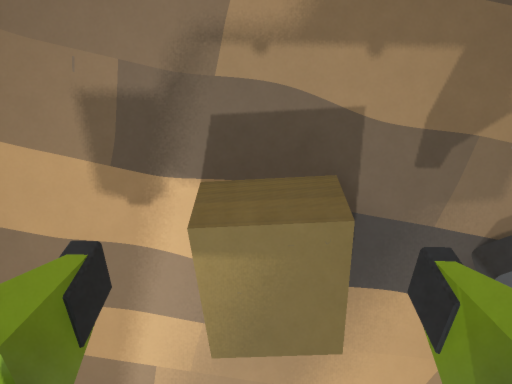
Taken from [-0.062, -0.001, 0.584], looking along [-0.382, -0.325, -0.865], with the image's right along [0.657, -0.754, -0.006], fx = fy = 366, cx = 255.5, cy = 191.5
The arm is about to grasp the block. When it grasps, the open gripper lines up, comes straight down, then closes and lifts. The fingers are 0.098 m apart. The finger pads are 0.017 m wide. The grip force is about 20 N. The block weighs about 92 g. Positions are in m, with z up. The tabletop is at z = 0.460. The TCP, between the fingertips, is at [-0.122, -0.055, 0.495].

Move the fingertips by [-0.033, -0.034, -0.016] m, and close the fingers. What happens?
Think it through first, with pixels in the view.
Open fingertips: [152, 325] and [384, 329]
Their height above the table: 0.019 m
Way in: clear.
The fingers overlap it by 0.012 m from their tips.
Width at the pads: 0.052 m
Once gripped, the pads press on it head-on.
Weight: about 92 g
Center of mass: [272, 269], 0.029 m horizontally from the middle of where it's gripped
The pads can hold that.
Answer: It's held firmly, and lifts cleanly.

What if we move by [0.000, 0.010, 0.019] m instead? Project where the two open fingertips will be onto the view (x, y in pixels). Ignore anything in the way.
[50, 294] and [416, 301]

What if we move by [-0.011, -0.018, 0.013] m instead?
[124, 342] and [433, 347]

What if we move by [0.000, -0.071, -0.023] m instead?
[270, 311] and [493, 315]
